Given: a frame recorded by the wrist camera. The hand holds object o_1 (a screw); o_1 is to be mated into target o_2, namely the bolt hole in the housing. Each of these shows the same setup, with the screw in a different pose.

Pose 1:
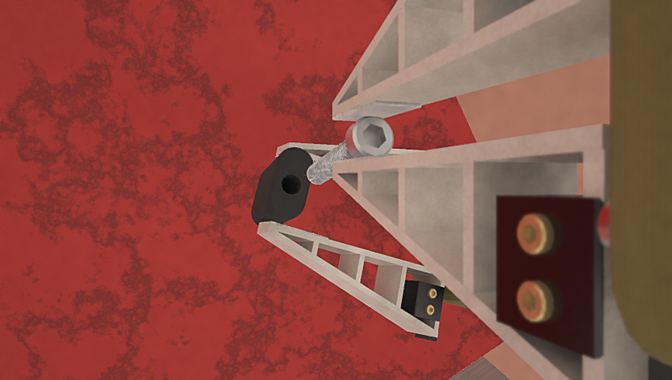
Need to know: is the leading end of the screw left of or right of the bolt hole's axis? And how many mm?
Right, 4 mm
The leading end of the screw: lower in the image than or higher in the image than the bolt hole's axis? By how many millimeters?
0 mm
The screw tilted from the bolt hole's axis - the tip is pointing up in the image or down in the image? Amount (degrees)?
0 deg
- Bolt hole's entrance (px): x=291, y=184
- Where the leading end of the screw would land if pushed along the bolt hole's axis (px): x=300, y=185
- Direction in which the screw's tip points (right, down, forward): [-0.34, 0.17, 0.93]

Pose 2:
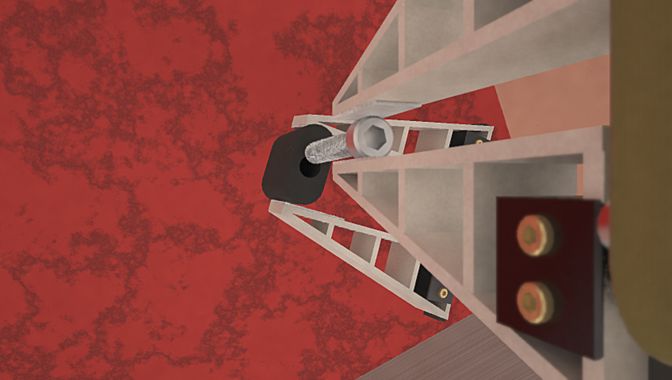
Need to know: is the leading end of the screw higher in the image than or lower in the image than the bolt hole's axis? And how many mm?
Higher, 5 mm
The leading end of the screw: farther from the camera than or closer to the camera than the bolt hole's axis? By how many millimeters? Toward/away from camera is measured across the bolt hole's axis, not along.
Farther, 3 mm
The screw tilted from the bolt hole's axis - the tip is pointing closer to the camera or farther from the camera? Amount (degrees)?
Closer, 1 deg
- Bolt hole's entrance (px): x=310, y=166
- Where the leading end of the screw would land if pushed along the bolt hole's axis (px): x=314, y=153
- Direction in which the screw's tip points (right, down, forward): [-0.35, 0.01, 0.94]

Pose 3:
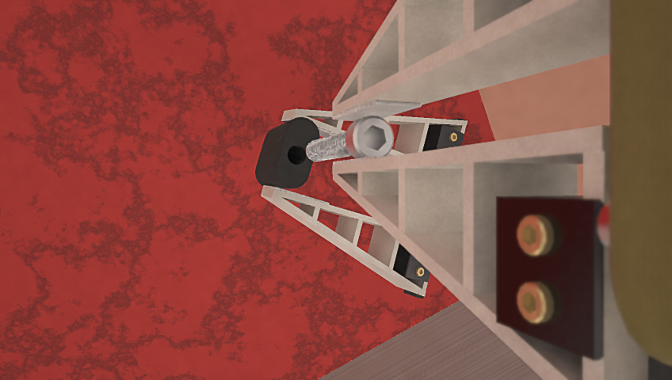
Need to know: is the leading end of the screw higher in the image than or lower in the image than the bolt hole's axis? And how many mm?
0 mm
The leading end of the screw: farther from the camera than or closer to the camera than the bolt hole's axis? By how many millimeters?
0 mm
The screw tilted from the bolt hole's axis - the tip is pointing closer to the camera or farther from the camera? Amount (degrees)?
0 deg
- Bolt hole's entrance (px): x=296, y=155
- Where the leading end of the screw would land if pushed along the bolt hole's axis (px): x=296, y=155
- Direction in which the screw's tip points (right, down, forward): [-0.35, -0.01, 0.94]

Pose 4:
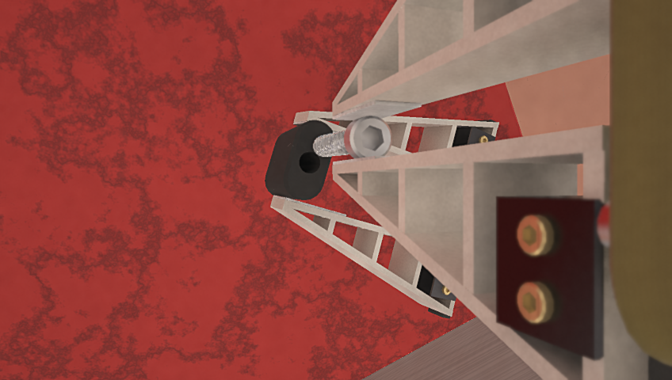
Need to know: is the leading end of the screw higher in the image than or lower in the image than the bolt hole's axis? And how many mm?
Higher, 5 mm
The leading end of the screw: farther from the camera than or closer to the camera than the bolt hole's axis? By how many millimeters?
Farther, 6 mm
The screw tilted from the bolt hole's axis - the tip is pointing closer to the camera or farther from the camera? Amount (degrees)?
Farther, 2 deg
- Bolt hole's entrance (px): x=309, y=162
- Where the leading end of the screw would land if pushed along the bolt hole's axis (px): x=321, y=146
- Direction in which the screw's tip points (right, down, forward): [-0.28, -0.04, 0.96]

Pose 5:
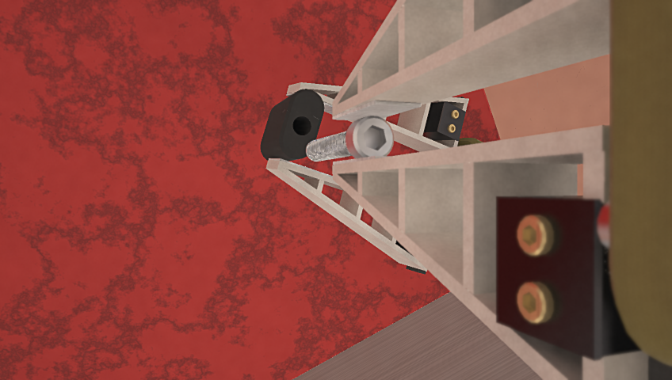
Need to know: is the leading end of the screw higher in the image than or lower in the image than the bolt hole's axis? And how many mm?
Lower, 11 mm
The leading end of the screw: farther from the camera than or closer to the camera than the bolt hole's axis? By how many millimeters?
Closer, 7 mm
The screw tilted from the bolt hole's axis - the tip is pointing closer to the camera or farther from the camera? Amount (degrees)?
0 deg
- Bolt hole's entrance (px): x=302, y=125
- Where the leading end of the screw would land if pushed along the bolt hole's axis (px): x=294, y=155
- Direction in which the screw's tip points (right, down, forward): [-0.35, -0.01, 0.94]

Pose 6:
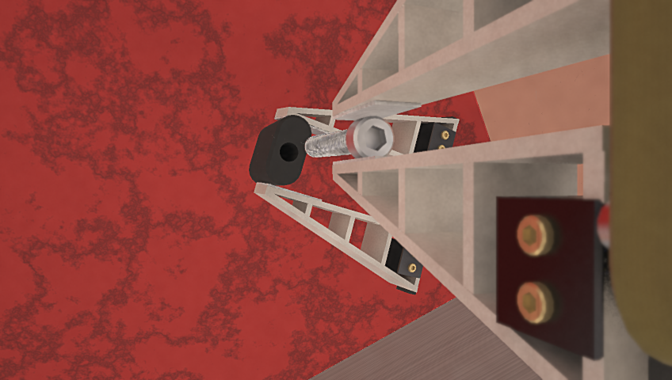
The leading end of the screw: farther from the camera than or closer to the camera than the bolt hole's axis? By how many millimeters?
Farther, 2 mm
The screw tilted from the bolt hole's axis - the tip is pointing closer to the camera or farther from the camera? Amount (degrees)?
0 deg
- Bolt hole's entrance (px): x=289, y=152
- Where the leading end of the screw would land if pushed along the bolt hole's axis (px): x=293, y=152
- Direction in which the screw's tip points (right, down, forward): [-0.36, -0.04, 0.93]

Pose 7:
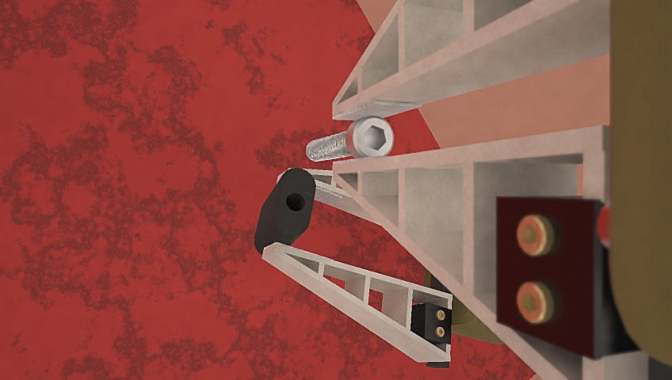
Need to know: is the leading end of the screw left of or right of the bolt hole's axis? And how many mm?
Left, 1 mm
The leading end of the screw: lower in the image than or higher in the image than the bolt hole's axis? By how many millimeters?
Higher, 9 mm
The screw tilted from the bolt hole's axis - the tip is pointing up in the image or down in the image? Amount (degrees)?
Up, 21 deg
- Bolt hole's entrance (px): x=295, y=202
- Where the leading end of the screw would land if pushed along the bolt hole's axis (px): x=293, y=181
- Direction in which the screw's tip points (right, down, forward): [-0.35, -0.01, 0.94]

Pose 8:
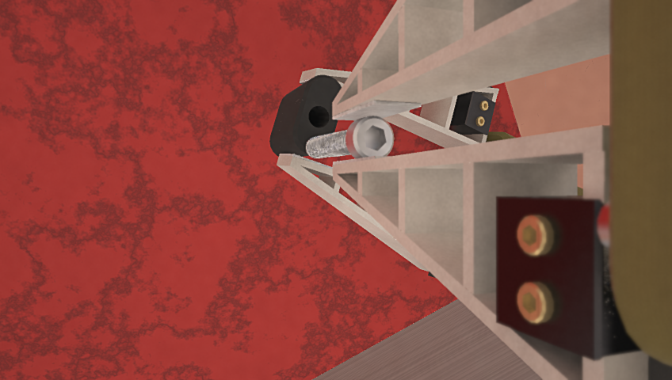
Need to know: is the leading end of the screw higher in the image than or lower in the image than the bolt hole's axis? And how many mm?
Lower, 11 mm
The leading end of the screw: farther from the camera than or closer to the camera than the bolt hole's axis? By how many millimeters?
Closer, 5 mm
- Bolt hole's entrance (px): x=318, y=116
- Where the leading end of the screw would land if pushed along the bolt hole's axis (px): x=314, y=148
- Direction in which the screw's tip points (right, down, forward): [-0.35, -0.03, 0.94]
